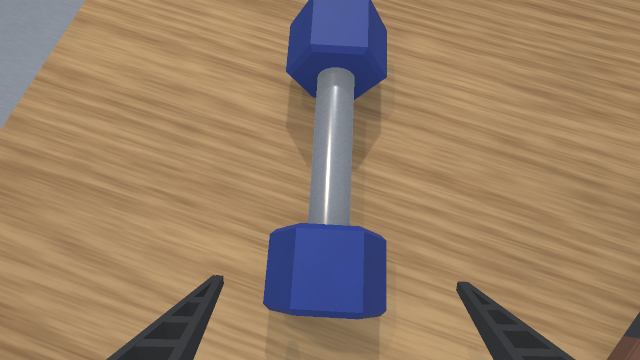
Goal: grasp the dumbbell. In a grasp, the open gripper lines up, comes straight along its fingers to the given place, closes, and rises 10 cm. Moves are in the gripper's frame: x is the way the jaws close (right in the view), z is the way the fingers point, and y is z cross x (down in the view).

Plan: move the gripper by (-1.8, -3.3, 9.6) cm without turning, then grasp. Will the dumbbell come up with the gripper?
Yes

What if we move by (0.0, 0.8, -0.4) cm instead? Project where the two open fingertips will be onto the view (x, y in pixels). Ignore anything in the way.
(222, 301) and (457, 307)

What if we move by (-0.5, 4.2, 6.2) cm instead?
(246, 280) and (400, 284)
